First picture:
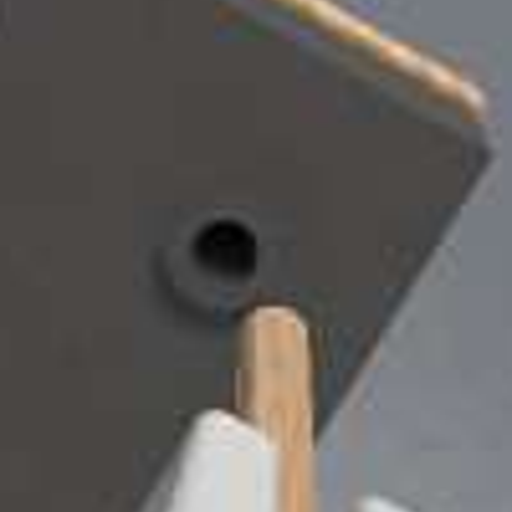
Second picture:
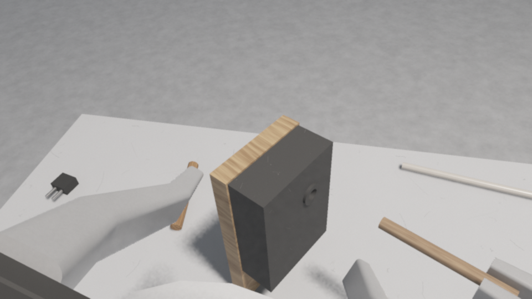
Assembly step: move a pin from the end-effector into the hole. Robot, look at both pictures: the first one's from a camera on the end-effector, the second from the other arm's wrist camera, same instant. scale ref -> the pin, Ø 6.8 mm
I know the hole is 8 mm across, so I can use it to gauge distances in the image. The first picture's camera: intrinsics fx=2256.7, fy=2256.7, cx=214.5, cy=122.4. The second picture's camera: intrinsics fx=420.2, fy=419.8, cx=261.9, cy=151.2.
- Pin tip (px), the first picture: (272, 339)
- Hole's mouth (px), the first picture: (225, 252)
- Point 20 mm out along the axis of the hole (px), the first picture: (221, 301)
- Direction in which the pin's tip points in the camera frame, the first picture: [0.02, -0.21, 0.98]
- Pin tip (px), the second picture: (381, 222)
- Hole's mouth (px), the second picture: (312, 194)
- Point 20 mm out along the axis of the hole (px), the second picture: (341, 211)
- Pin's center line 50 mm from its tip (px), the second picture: (476, 276)
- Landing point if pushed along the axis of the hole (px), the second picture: (316, 185)
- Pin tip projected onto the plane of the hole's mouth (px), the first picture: (272, 231)
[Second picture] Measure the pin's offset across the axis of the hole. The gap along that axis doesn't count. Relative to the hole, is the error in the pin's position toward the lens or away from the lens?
Toward the lens
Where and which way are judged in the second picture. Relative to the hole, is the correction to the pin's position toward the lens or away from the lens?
Away from the lens
